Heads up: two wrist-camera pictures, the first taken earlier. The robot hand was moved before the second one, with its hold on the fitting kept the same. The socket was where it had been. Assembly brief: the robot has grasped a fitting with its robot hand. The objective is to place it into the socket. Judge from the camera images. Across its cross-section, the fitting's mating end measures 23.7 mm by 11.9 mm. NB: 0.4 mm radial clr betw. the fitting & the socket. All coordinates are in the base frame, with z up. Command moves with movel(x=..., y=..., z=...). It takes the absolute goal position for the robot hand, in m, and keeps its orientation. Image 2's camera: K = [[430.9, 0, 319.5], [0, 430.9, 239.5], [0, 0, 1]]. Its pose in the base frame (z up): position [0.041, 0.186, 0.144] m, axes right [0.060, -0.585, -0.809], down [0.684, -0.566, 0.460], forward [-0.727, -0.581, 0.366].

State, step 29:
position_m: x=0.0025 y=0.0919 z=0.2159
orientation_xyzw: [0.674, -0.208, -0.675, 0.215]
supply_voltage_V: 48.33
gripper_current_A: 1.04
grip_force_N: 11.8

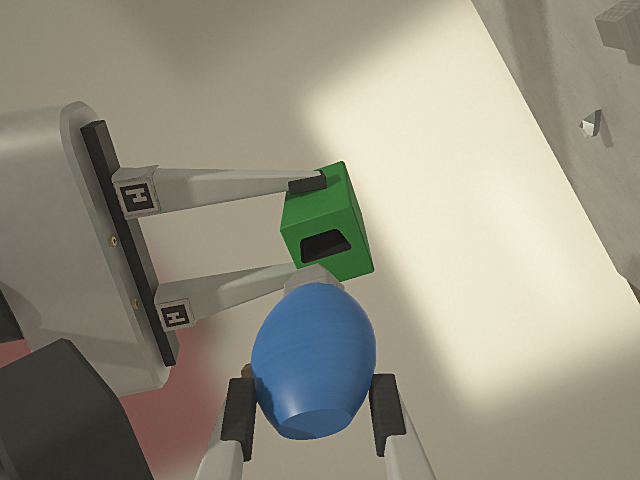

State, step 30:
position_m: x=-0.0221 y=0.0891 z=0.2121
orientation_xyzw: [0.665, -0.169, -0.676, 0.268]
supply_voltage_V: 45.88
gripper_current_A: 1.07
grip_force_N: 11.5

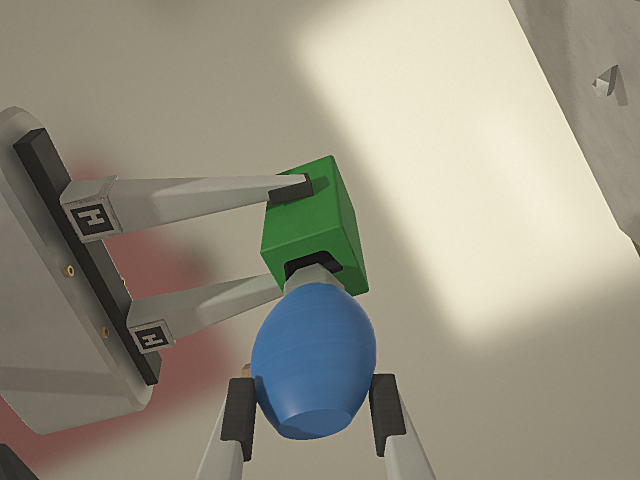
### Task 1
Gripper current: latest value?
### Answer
1.07 A

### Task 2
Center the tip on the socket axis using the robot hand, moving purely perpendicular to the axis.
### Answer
movel(x=-0.0221, y=0.0891, z=0.2121)

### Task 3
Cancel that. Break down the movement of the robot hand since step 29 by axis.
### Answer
x=-0.0246 y=-0.0028 z=-0.0038

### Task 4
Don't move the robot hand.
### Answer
movel(x=-0.0221, y=0.0891, z=0.2121)
